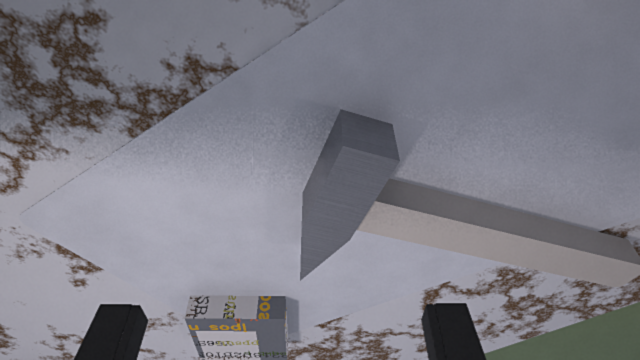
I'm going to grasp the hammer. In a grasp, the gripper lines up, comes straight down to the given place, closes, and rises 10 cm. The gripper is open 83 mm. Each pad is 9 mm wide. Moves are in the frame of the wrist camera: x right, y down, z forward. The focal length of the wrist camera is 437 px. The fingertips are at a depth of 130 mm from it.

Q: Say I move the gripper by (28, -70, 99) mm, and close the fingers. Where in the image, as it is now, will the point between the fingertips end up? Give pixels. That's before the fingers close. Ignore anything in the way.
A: (352, 121)

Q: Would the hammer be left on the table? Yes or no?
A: Yes

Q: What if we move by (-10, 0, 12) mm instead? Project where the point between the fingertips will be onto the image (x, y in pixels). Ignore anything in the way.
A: (255, 300)
